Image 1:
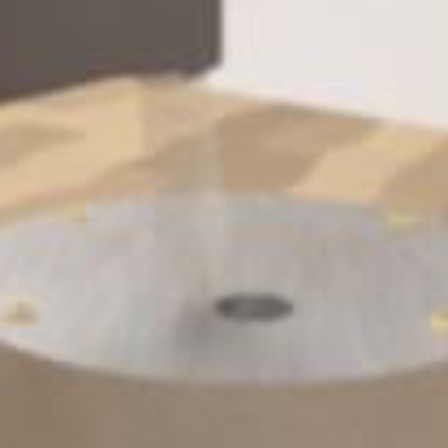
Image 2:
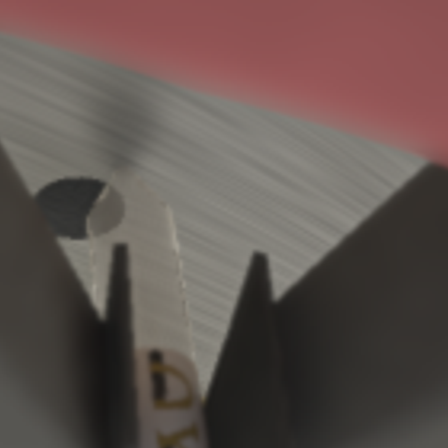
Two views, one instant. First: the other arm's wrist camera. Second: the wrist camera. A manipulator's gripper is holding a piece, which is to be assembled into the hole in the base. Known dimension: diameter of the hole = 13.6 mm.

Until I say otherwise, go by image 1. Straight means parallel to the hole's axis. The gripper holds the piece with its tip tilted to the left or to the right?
The tip is tilted to the right.

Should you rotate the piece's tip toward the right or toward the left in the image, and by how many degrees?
Toward the left, 5°

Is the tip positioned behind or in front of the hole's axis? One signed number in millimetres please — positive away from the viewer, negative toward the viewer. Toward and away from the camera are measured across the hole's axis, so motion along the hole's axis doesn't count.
1.3

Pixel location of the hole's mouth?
[253, 307]

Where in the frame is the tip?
[194, 301]

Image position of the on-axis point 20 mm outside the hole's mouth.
[255, 187]

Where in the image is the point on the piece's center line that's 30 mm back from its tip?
[177, 122]

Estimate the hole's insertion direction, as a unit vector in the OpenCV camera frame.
[0.01, 0.95, 0.30]

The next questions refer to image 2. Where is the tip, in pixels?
[123, 174]

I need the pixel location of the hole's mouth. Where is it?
[77, 209]

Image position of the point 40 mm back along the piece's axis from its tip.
[152, 401]

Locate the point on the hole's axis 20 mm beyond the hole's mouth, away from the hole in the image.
[81, 317]

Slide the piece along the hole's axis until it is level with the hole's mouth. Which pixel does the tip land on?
[123, 172]

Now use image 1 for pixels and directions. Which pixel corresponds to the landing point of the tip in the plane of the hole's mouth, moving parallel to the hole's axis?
[194, 303]

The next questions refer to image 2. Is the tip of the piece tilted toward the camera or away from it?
away

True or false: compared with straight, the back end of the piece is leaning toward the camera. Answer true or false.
true
